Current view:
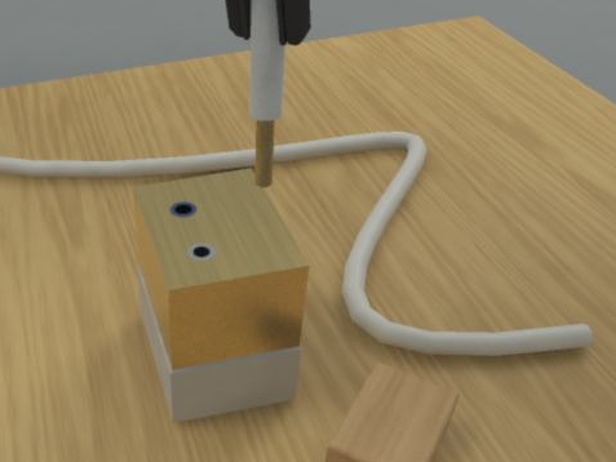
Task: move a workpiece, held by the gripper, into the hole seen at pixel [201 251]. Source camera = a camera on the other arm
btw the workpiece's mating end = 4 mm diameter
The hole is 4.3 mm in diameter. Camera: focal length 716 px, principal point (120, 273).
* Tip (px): (263, 185)
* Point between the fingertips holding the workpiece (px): (269, 36)
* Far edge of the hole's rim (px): (201, 246)
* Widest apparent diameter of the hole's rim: 17 px
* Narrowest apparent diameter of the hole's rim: 11 px
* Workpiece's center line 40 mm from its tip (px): (268, 11)
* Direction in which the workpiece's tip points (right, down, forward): [0.09, 0.79, 0.60]
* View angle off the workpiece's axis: 59.4°
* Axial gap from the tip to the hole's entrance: 18 mm
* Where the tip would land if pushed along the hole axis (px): (259, 244)
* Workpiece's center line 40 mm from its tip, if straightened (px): (274, 15)
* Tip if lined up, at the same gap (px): (201, 193)
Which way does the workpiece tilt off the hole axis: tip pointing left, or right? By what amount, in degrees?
Right, 1.4°
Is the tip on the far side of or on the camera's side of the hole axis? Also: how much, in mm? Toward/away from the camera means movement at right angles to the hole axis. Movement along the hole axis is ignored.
Far side, 4 mm
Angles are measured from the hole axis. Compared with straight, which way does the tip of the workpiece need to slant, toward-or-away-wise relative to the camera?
Away from the camera
